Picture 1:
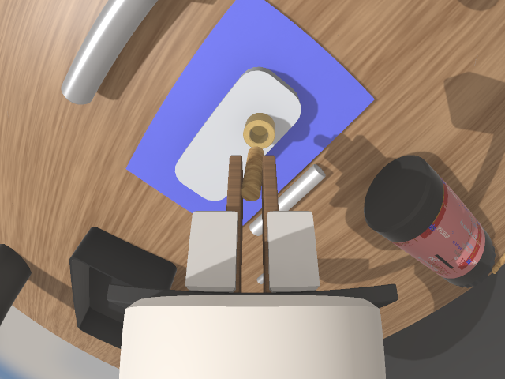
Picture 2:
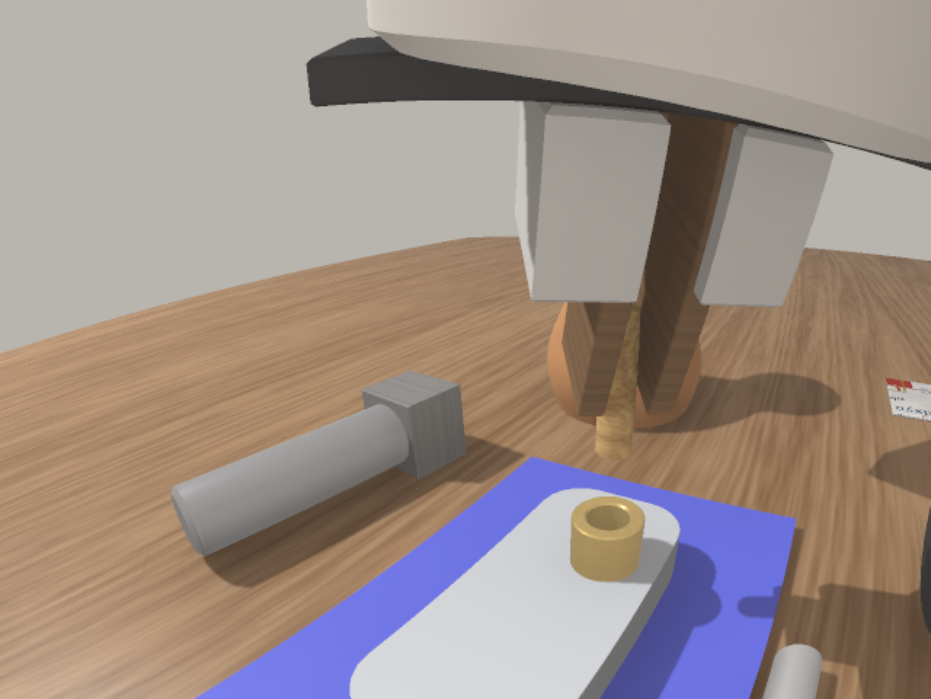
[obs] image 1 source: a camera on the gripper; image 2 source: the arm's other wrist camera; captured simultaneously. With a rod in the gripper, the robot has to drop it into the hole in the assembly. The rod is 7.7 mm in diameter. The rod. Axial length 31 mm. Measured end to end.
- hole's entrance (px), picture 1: (258, 135)
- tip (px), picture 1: (256, 153)
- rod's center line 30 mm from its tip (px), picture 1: (250, 192)
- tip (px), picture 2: (613, 449)
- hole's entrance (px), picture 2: (608, 515)
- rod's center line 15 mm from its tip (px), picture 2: (617, 384)
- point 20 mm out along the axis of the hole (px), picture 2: (612, 438)
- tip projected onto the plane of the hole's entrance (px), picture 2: (609, 520)
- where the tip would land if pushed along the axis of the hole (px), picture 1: (258, 138)

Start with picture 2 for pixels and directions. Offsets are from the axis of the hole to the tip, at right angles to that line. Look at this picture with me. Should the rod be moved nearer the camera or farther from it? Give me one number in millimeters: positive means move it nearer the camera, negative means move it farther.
-1.8 mm

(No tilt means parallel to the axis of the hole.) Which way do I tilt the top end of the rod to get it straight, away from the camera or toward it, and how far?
Away from the camera, 4 degrees

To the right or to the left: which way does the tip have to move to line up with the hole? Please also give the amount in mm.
left, 0.3 mm

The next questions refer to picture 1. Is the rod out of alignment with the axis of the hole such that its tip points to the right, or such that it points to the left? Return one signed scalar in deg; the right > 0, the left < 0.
-1
